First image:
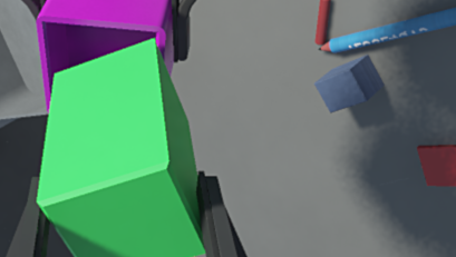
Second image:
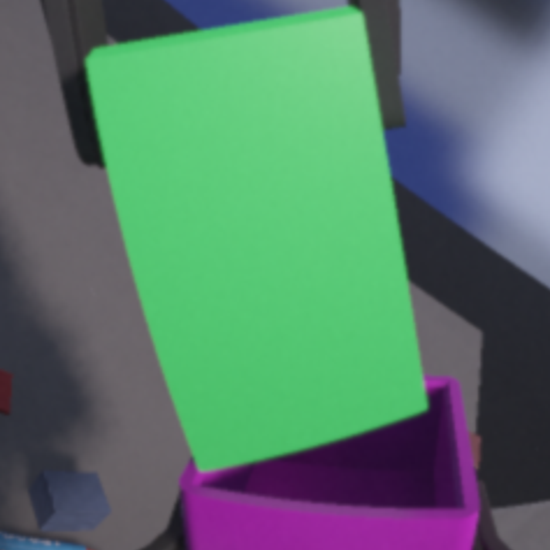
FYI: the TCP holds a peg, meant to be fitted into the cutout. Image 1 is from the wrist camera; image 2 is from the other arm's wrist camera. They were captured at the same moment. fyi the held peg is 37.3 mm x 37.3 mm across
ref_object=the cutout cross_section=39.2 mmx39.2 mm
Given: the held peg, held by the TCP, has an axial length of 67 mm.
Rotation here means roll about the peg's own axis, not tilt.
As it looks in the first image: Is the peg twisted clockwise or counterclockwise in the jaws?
counterclockwise
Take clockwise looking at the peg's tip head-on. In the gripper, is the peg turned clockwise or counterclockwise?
clockwise
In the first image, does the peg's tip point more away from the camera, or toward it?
away
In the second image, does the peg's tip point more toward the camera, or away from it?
away
